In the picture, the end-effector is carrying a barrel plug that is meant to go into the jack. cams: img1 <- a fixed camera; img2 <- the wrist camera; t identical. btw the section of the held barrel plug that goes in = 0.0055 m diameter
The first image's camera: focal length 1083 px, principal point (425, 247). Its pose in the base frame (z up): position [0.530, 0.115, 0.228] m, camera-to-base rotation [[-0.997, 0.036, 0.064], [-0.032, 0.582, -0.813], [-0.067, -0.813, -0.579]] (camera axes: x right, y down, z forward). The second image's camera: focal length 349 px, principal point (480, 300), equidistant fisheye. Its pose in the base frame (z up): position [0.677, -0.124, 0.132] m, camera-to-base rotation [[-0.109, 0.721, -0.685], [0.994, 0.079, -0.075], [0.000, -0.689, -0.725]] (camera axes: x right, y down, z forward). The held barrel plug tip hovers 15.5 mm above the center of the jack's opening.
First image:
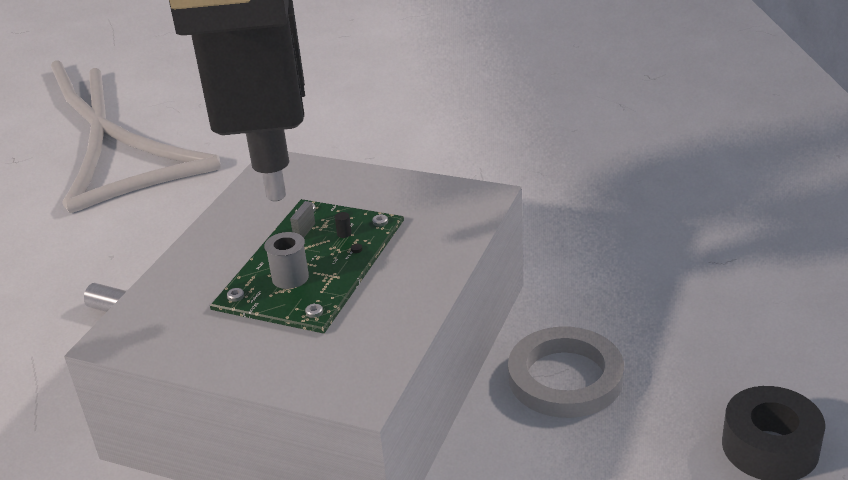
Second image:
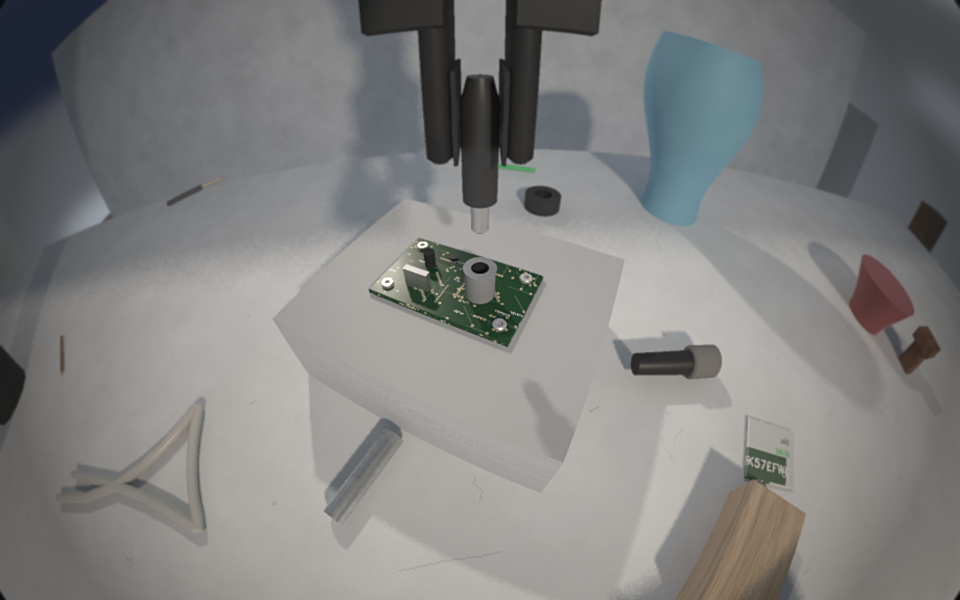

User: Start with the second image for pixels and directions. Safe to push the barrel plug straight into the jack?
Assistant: Yes. It's lined up and straight, so slide it straight in.

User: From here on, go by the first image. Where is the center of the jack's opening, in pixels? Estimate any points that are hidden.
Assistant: (284, 243)

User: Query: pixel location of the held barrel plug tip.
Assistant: (276, 197)

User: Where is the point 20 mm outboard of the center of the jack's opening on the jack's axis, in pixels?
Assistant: (274, 183)

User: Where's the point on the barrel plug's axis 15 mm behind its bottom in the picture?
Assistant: (268, 150)

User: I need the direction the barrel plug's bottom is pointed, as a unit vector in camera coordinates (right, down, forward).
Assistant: [0.07, 0.81, 0.58]

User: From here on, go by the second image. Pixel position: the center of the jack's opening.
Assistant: (480, 268)

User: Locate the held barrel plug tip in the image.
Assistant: (480, 230)

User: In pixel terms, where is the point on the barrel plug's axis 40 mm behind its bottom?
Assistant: (480, 102)

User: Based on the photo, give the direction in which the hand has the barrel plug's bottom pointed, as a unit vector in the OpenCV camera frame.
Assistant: [0.00, 0.69, 0.73]

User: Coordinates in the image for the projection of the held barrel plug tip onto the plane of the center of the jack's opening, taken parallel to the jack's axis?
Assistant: (480, 268)

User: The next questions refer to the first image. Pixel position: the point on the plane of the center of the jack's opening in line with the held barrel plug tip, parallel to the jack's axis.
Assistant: (284, 243)
